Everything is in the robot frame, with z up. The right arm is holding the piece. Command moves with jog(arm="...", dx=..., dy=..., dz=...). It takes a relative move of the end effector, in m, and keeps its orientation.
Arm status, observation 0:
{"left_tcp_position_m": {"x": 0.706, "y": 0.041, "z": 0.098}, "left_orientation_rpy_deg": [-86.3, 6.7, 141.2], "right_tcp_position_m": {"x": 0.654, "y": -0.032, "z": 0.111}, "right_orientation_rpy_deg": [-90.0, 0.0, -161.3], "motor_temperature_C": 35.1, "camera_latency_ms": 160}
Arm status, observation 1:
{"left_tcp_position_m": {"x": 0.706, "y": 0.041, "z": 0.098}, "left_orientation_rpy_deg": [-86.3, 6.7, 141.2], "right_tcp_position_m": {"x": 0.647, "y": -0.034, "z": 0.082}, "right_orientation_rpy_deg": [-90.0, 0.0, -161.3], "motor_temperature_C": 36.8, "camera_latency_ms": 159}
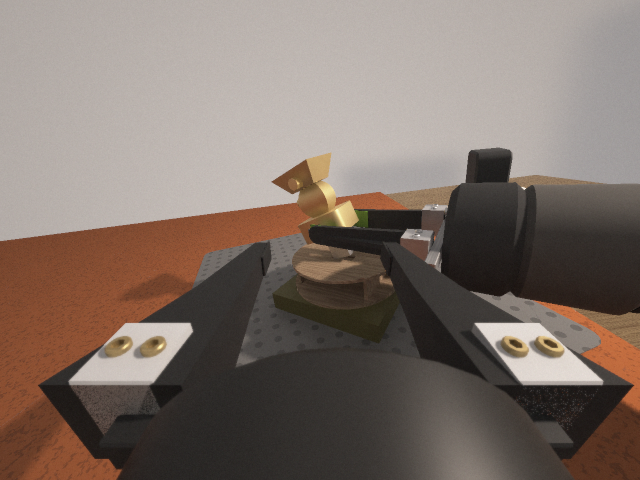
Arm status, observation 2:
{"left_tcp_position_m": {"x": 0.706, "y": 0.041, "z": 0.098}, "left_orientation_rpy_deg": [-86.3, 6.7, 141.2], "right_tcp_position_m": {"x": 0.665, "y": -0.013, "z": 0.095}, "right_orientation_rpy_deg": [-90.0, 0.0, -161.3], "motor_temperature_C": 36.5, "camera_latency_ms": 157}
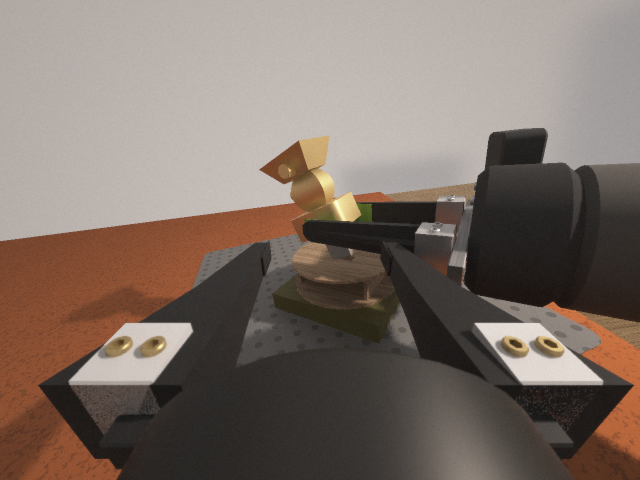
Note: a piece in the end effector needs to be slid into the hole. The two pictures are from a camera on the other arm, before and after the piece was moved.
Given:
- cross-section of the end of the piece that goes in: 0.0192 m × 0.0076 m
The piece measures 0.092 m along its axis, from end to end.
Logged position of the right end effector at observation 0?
{"x": 0.654, "y": -0.032, "z": 0.111}
